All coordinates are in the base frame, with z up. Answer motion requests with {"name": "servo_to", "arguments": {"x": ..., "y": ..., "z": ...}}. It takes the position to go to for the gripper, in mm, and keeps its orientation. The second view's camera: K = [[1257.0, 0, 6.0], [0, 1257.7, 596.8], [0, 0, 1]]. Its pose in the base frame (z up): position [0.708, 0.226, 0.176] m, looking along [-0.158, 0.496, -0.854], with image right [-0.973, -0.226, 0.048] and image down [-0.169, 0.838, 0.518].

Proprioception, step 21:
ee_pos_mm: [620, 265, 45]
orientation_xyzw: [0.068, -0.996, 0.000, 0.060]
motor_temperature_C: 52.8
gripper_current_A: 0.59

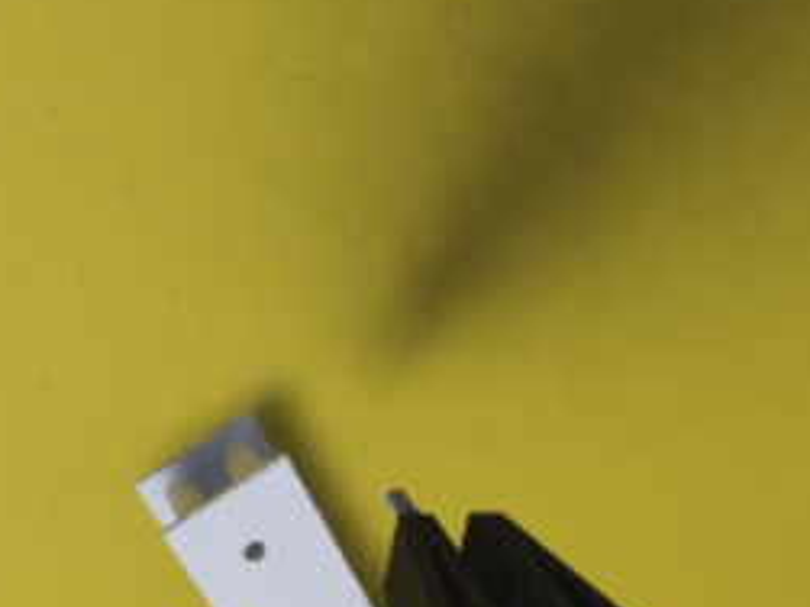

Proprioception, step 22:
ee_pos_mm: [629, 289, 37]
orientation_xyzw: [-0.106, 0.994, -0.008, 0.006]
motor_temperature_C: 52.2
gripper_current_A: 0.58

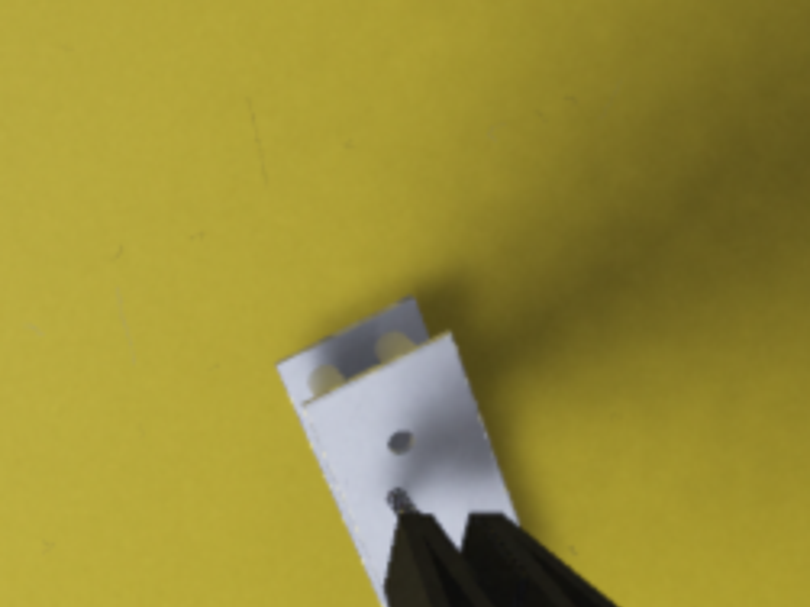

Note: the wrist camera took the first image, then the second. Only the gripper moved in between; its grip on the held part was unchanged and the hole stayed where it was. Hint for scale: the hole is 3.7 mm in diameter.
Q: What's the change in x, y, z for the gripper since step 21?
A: [9, 24, -8]
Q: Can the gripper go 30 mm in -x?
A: {"name": "servo_to", "arguments": {"x": 599, "y": 289, "z": 37}}
